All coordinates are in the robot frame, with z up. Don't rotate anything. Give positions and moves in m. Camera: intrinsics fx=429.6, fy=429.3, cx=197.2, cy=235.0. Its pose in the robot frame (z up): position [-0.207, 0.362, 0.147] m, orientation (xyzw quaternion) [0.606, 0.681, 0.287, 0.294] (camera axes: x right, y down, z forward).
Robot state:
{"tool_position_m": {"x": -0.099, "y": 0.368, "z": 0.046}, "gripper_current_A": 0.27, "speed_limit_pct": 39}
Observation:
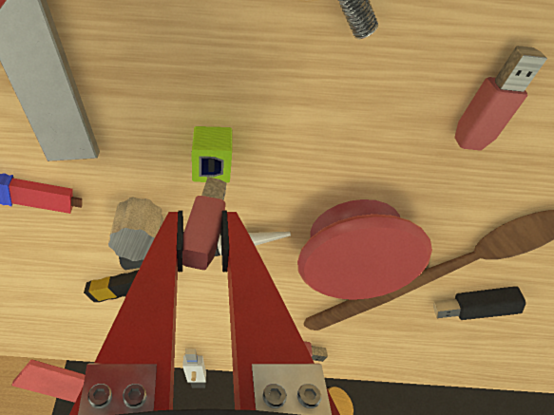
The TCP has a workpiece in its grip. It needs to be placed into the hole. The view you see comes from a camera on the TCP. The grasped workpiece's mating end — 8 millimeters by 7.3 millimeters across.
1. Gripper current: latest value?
0.27 A
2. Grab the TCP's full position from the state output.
{"x": -0.099, "y": 0.368, "z": 0.046}
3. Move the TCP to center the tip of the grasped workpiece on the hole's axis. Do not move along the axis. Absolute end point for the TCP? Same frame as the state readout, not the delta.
{"x": -0.099, "y": 0.366, "z": 0.046}
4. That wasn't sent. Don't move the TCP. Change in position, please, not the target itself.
{"x": 0.000, "y": 0.000, "z": 0.000}
